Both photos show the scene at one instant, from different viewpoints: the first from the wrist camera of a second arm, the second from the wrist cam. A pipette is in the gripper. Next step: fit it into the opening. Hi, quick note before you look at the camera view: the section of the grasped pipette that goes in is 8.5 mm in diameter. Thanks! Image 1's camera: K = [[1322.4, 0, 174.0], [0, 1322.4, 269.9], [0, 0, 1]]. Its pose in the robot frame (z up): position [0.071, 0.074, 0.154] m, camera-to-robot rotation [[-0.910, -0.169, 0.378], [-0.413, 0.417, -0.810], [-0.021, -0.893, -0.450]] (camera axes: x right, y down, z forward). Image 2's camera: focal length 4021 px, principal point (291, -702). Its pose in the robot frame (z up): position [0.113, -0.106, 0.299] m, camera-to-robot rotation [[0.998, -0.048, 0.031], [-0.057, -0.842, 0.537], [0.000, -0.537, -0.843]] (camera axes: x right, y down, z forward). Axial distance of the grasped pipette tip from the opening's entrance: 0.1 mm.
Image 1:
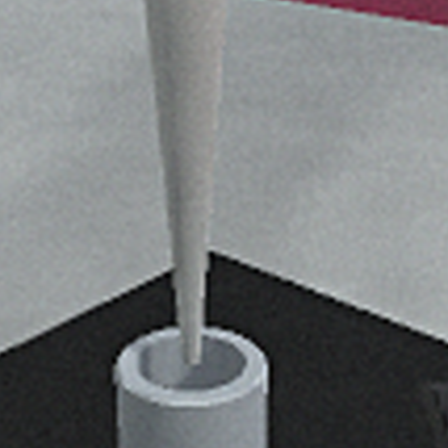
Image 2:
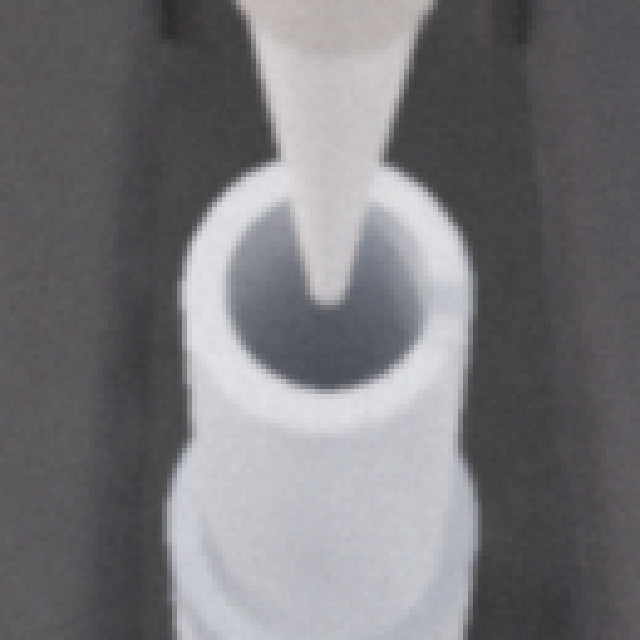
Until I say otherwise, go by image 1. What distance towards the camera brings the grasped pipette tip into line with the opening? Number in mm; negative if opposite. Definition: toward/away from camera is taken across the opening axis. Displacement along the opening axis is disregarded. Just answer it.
0.0
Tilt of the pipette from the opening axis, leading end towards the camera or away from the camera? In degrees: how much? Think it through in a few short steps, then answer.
If it were straight, the pipette would be seen about 59° from end-on
It's seen about 59° from end-on
Its rear end leans 59 - 59 = 0°
=> 0°
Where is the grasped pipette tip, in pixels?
(191, 360)
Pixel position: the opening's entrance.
(191, 362)
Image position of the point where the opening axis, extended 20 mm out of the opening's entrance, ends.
(188, 183)
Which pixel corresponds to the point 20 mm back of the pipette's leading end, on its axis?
(188, 182)
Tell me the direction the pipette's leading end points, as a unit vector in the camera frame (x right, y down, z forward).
[0.02, 0.89, 0.45]
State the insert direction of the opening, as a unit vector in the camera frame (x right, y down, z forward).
[0.02, 0.89, 0.45]
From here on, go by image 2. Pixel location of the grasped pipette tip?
(328, 288)
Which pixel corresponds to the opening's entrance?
(328, 289)
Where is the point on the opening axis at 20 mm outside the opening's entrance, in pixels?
(331, 159)
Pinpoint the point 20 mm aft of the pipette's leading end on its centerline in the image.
(331, 158)
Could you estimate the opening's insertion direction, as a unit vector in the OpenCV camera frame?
[0.00, 0.54, 0.84]
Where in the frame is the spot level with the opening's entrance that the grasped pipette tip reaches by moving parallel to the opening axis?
(328, 289)
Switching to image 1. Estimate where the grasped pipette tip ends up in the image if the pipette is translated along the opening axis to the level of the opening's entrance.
(191, 362)
